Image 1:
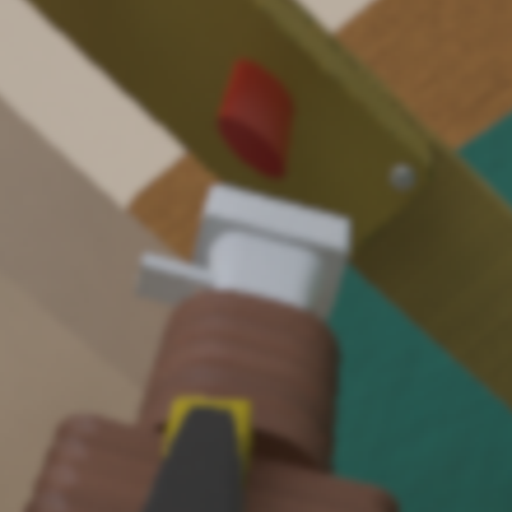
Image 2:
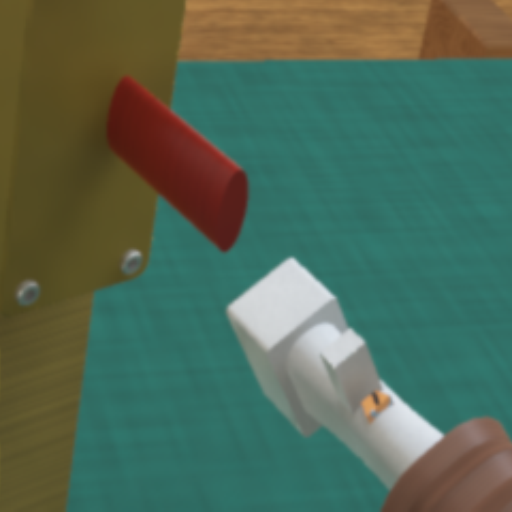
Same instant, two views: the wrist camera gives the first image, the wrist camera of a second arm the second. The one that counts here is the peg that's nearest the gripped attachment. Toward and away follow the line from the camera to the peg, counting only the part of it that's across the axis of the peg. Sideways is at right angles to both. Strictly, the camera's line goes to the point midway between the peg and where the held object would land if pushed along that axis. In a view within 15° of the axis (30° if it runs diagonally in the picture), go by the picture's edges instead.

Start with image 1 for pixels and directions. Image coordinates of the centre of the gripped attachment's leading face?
(272, 236)
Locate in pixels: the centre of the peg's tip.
(251, 148)
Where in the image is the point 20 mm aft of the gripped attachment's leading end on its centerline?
(261, 297)
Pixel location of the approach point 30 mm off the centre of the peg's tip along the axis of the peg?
(235, 219)
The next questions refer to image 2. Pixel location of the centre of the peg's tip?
(232, 211)
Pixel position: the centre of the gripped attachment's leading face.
(277, 326)
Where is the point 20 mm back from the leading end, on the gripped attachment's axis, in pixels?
(359, 409)
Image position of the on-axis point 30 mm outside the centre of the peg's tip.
(354, 317)
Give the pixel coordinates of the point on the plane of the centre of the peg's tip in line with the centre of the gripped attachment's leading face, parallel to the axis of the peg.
(211, 264)
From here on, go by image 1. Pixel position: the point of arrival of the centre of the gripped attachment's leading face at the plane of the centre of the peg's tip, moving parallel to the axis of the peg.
(279, 193)
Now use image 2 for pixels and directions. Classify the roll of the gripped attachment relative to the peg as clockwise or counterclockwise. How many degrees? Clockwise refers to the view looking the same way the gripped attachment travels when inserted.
30° counterclockwise
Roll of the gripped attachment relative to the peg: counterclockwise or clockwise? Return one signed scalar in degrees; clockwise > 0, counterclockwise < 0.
-30
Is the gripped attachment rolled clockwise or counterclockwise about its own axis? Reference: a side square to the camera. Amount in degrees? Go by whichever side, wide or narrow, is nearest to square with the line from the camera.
13° clockwise
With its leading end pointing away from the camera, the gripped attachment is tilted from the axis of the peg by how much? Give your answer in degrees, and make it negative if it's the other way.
1
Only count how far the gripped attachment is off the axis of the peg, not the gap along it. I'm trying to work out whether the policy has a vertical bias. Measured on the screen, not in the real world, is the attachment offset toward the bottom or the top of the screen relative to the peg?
Bottom
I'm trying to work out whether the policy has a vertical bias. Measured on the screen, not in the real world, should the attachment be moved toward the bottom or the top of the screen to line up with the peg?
Top
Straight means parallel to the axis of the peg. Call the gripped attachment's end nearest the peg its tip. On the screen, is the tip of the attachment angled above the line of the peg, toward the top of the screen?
Yes
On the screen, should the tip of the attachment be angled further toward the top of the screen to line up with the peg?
No
